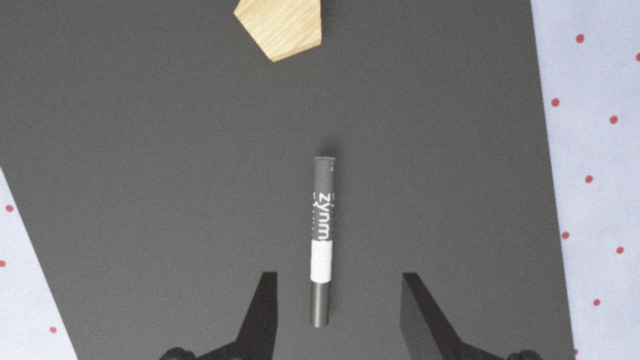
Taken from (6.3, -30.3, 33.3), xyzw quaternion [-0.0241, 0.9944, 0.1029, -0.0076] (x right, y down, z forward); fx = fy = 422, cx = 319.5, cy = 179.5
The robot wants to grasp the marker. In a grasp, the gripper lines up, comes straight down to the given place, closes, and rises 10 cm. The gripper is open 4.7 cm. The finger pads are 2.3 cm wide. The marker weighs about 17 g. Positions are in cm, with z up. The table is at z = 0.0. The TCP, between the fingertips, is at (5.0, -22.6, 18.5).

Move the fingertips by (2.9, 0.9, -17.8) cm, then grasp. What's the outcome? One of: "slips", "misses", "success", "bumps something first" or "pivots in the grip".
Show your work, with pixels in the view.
Open fingertips: (261, 200) and (320, 201)
Their height above the table: 0.6 cm
Way in: a finger hits the marker at (323, 218).
Answer: bumps something first
